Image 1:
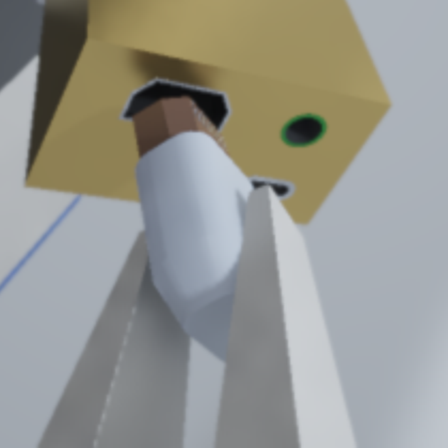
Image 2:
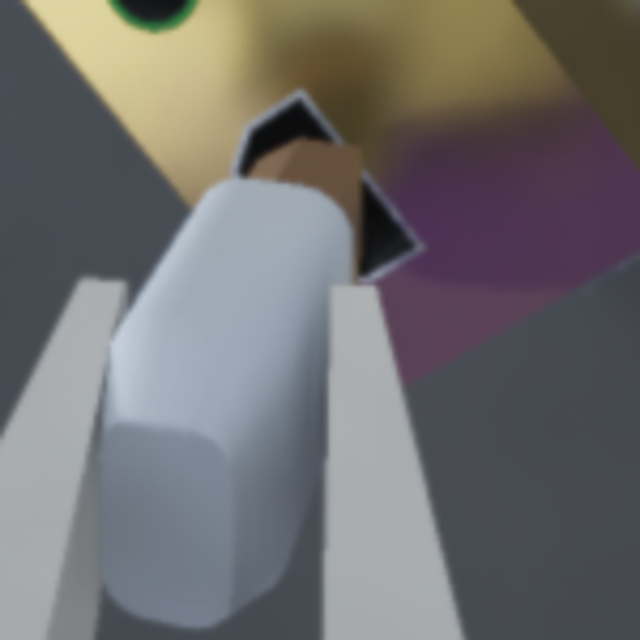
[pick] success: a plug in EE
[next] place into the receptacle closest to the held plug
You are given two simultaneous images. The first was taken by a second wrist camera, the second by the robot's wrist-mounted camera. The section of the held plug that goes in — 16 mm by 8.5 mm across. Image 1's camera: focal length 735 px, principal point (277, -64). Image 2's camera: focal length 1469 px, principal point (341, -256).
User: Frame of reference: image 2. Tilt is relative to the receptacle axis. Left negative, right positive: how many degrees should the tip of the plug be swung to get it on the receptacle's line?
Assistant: -6°
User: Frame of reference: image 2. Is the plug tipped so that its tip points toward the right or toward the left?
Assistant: Its tip points toward the right.
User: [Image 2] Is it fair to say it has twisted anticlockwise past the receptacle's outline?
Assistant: No
